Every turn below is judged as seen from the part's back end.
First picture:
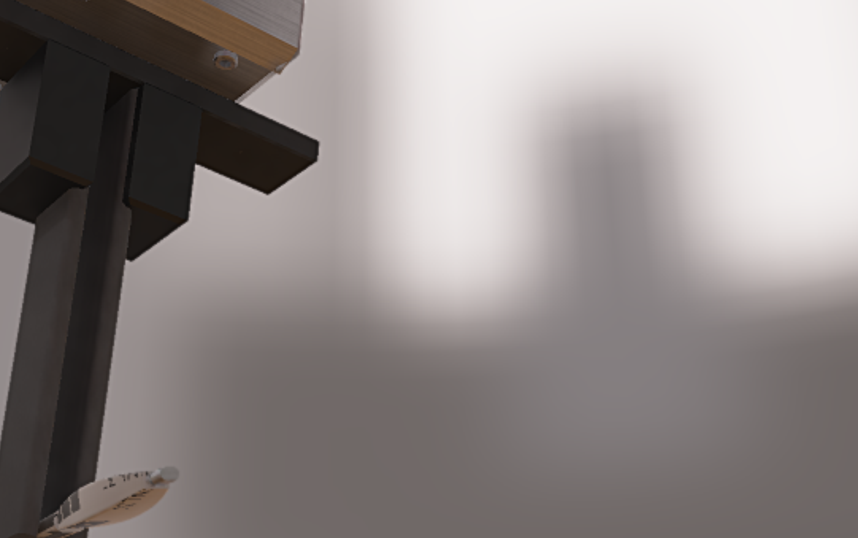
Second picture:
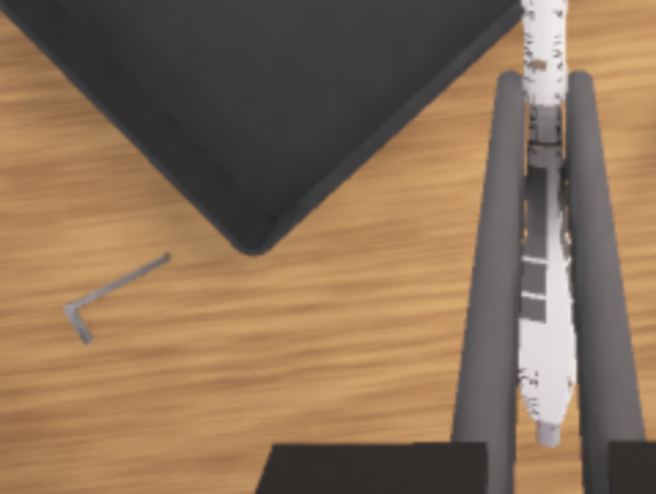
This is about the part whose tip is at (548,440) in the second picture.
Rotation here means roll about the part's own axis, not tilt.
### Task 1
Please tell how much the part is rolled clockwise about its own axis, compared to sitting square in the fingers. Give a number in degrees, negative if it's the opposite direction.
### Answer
17.0
